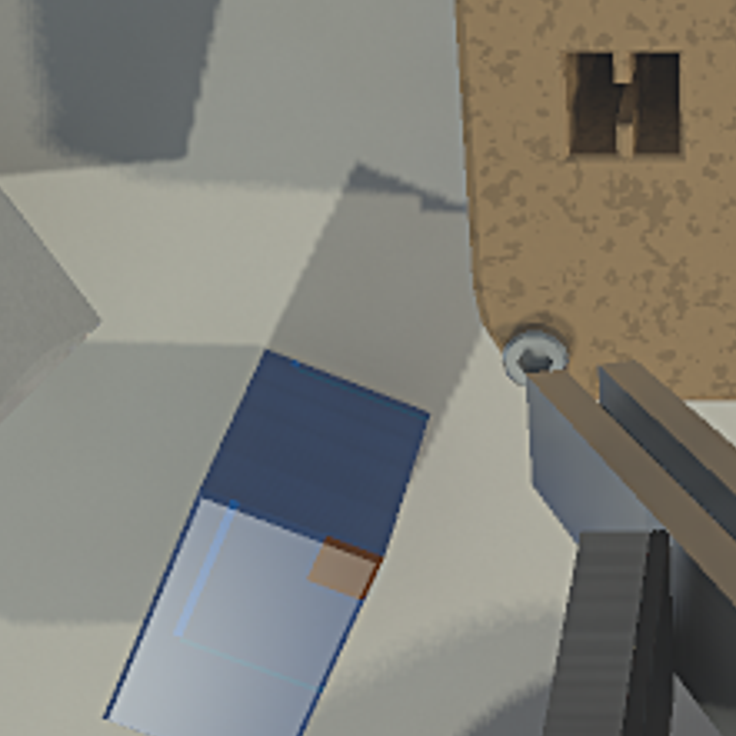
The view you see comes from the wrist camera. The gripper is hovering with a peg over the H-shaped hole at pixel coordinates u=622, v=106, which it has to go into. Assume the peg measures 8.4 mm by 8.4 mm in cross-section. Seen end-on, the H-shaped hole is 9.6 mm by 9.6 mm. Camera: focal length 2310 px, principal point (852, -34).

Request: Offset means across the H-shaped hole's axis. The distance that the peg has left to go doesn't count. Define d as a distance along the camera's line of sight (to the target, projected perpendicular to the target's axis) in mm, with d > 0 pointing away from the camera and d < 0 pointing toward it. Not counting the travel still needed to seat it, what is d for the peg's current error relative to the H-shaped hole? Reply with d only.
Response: 13
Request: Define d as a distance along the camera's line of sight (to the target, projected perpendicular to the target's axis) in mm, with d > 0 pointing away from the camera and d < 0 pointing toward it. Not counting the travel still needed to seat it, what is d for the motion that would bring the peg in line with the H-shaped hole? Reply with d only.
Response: -13
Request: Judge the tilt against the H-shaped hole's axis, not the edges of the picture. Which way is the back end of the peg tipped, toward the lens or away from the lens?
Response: Toward the lens
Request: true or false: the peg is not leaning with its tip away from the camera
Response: false
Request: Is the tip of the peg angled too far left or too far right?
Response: Too far left
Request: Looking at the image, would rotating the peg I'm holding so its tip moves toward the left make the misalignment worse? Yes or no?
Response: Yes
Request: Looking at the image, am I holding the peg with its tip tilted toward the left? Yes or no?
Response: Yes
